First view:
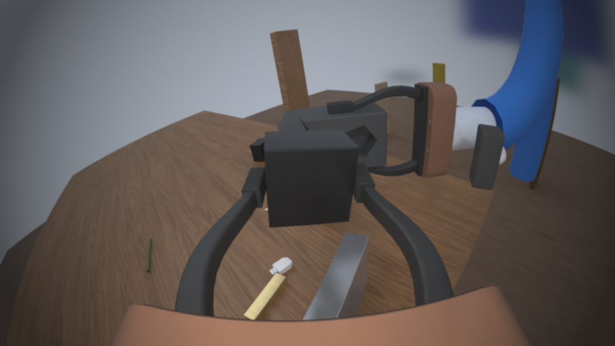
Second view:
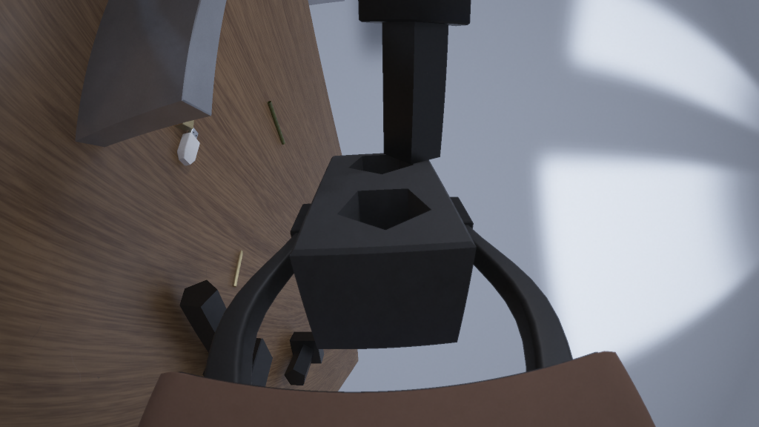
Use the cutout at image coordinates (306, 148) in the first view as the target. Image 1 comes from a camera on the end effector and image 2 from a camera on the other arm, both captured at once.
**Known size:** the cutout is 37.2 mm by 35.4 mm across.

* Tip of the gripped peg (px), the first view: [292, 132]
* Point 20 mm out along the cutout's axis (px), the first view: [306, 156]
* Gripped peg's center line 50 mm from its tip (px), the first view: [298, 151]
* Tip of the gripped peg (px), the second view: [412, 151]
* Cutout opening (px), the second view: [380, 162]
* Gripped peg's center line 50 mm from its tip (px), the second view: [414, 70]
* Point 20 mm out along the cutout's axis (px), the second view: [379, 129]
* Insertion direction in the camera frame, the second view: [0.04, 0.88, 0.48]
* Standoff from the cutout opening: 3.0 mm
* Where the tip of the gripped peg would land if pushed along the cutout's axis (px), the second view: [412, 156]
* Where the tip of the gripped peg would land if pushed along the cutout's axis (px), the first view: [292, 131]
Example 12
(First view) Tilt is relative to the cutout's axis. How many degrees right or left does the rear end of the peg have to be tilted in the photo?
8° left.
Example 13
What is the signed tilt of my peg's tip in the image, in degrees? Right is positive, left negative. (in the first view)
-8°
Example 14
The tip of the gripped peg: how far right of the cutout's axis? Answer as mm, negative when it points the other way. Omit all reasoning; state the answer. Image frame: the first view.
-14.4
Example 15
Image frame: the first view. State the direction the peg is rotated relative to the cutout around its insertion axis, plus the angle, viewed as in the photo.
clockwise, 9°
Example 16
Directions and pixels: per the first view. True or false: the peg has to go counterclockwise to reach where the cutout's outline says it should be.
True.
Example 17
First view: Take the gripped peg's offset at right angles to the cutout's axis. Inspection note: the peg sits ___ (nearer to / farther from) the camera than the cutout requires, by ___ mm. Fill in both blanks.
Nearer to, 17.2 mm
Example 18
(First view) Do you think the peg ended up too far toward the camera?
Yes
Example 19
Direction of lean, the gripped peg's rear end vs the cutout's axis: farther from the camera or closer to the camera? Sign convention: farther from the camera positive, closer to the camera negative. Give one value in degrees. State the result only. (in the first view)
-3
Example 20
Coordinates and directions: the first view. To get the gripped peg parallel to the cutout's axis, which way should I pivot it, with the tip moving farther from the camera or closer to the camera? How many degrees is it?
Closer, 3°
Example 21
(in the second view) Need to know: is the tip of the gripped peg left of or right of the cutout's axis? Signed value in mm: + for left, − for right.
-18.9
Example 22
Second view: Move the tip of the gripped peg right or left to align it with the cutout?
Left
